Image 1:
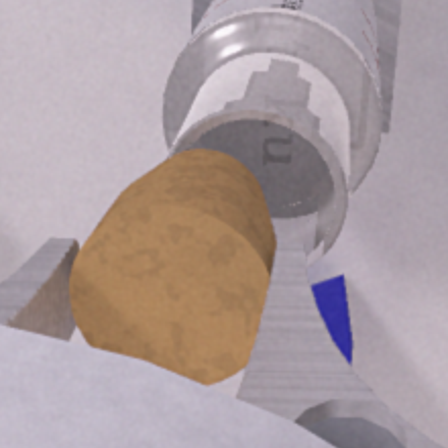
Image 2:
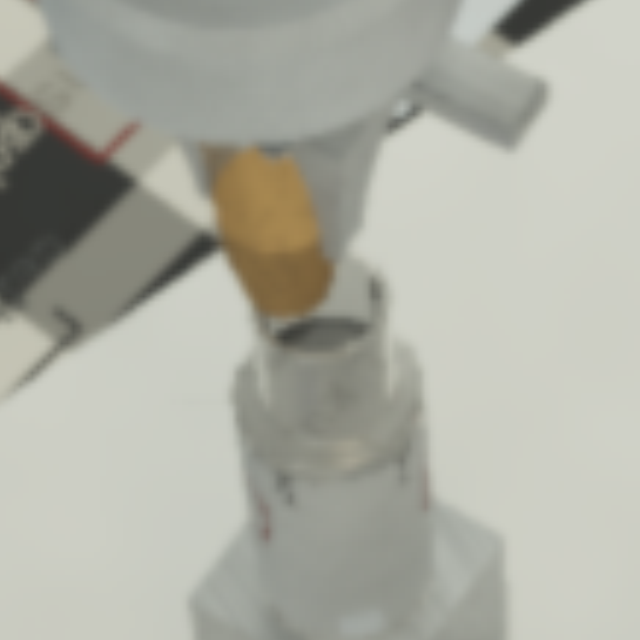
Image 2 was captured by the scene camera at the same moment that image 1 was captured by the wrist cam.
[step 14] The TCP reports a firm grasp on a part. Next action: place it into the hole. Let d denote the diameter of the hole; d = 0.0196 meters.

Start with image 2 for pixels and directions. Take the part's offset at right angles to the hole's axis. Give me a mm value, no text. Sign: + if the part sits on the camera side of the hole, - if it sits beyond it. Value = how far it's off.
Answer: -3.0
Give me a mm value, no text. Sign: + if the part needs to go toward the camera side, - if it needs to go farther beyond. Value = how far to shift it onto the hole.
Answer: 3.0
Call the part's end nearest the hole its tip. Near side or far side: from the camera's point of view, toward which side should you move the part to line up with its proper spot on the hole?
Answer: Near side
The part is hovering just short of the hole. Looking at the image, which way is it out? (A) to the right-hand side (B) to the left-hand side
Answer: B
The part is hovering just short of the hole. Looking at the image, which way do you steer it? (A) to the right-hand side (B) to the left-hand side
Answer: A
